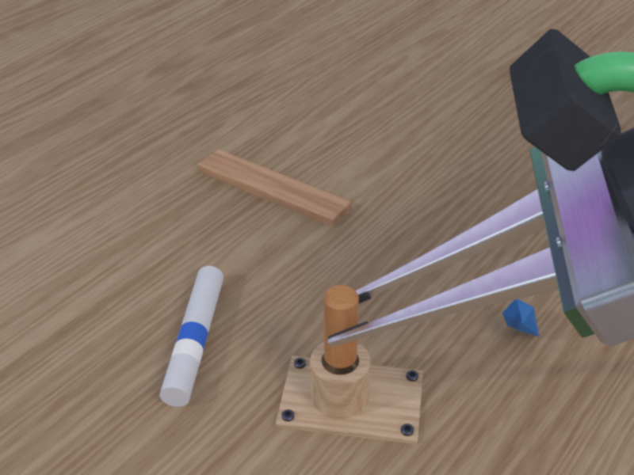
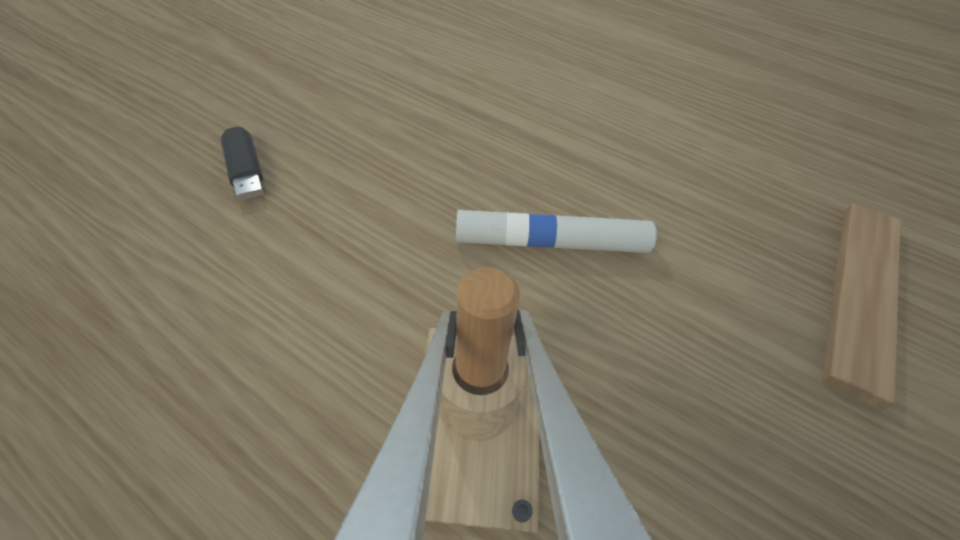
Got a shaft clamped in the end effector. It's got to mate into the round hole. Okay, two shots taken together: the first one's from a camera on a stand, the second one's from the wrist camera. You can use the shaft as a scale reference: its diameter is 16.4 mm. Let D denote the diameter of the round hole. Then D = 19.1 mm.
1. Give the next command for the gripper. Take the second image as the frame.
It's lined up and straight, so push it straight in.
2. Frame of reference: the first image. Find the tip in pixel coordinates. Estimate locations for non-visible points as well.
(340, 357)
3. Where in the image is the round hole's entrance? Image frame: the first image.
(340, 360)
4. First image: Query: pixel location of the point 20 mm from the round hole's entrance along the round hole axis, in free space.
(340, 332)
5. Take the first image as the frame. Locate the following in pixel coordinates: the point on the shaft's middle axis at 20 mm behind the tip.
(340, 330)
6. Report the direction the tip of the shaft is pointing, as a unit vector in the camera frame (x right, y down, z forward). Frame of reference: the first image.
[0.01, 0.76, 0.65]
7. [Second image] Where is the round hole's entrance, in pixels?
(480, 368)
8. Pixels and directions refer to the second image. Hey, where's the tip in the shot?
(480, 365)
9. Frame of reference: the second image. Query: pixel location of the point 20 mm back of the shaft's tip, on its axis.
(484, 335)
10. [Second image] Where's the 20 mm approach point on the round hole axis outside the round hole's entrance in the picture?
(483, 338)
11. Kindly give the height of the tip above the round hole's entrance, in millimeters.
2.0
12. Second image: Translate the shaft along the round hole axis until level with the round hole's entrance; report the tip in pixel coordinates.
(480, 368)
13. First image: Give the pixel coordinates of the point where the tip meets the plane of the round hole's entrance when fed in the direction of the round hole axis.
(340, 360)
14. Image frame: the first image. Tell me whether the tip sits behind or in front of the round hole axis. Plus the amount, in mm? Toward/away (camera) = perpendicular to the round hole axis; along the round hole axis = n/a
0.0 mm
